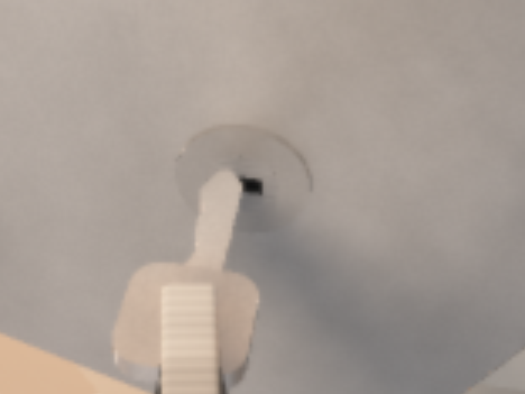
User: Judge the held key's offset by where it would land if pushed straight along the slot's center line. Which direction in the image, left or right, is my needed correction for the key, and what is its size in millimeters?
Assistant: Right, 2.7 mm
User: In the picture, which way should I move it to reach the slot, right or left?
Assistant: right
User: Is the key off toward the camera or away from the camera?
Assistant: toward the camera
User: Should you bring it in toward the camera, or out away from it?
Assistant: Out away from it
